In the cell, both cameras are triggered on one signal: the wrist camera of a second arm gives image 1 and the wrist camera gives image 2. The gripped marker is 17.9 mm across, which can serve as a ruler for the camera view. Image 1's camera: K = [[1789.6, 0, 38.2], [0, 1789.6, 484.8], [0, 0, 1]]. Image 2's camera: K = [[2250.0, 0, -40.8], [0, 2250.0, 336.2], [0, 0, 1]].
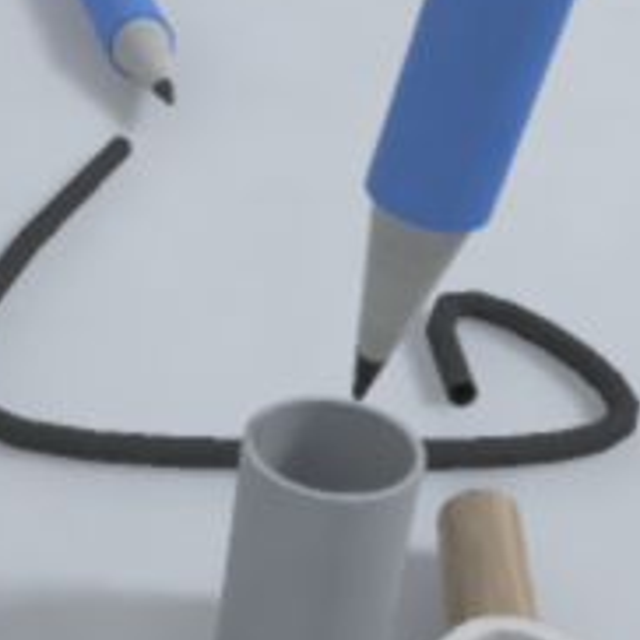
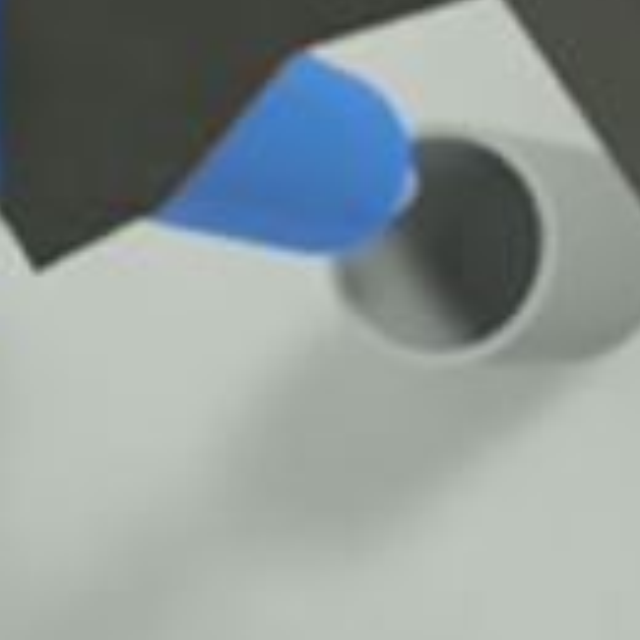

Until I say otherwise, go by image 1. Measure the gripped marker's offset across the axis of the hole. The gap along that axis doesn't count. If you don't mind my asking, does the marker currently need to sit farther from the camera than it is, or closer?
closer
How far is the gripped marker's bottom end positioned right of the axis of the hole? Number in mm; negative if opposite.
2.1
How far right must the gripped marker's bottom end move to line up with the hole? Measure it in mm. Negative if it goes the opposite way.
-2.1
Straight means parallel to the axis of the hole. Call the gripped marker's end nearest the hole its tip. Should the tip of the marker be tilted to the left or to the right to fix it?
The tip should be tilted to the right.
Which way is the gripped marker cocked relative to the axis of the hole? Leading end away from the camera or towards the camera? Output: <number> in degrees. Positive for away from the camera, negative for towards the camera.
1.8
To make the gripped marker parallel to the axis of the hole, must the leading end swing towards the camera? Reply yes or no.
Yes
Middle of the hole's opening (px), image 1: (334, 446)
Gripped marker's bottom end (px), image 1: (357, 397)
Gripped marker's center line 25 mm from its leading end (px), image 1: (407, 256)
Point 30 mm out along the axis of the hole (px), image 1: (365, 269)
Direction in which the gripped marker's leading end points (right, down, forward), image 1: [-0.17, 0.76, 0.63]
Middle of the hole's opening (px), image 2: (437, 243)
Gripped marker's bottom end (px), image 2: (412, 194)
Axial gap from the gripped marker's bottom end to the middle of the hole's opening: 6.1 mm
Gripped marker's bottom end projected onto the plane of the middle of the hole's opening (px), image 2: (434, 196)
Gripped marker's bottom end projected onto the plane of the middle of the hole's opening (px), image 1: (351, 430)
